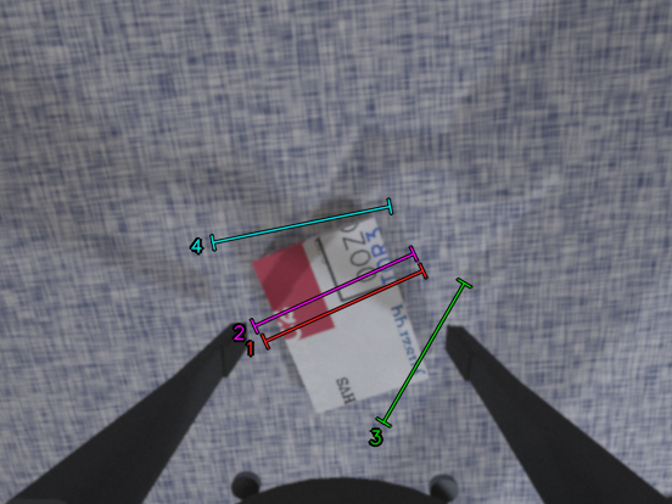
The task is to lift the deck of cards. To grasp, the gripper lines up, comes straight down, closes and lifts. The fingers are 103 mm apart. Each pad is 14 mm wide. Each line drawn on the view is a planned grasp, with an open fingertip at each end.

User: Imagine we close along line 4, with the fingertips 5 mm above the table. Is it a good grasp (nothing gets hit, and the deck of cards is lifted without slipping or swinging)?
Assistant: No
